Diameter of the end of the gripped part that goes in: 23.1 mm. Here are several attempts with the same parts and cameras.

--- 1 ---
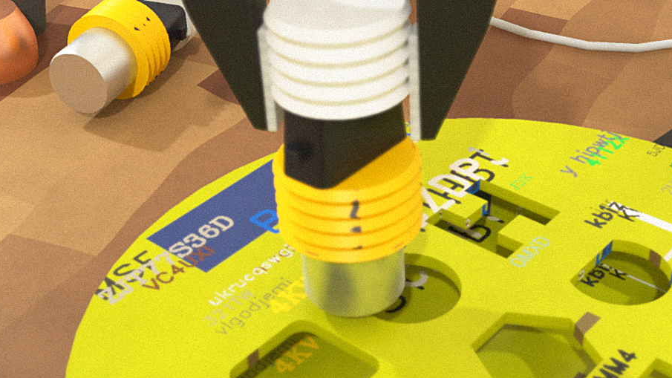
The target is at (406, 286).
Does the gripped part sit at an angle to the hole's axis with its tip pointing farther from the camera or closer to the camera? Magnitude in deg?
1 degree closer

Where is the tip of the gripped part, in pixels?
(354, 286)

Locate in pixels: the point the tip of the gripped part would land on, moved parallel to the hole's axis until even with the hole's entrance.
(355, 300)

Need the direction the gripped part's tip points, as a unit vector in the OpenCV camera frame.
[0.07, 0.82, 0.56]

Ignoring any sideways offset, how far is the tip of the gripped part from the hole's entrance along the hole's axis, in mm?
4 mm

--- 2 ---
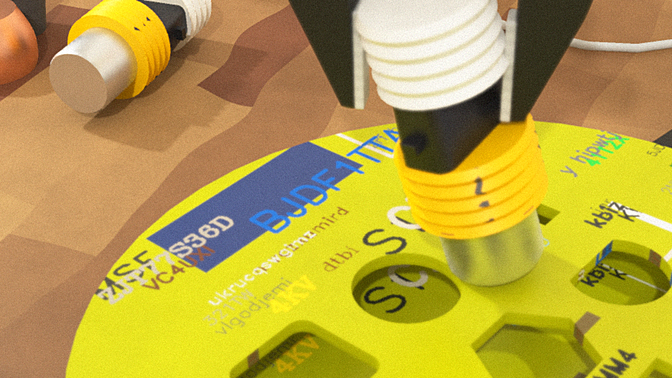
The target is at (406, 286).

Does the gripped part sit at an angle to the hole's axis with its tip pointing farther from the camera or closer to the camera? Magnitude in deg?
3 degrees farther

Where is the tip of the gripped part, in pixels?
(496, 254)

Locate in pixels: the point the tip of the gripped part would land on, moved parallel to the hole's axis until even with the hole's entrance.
(495, 264)

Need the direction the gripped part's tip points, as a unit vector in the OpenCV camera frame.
[0.31, 0.77, 0.56]

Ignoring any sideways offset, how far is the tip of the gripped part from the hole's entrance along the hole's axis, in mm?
3 mm

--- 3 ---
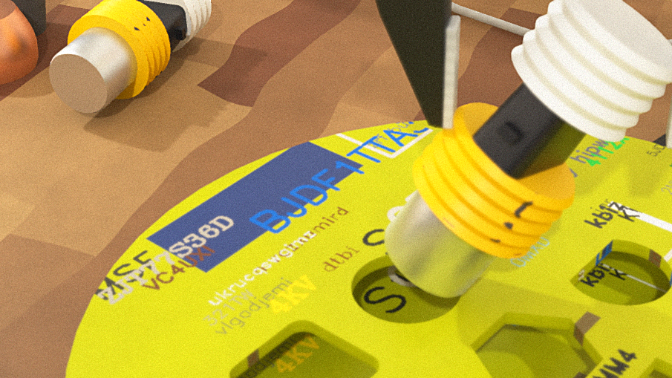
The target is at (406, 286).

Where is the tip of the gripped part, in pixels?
(424, 260)

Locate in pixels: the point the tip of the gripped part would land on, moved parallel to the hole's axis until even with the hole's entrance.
(423, 289)

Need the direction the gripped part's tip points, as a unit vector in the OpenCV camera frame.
[-0.51, 0.68, 0.52]

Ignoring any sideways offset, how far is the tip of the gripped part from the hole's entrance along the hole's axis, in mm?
8 mm
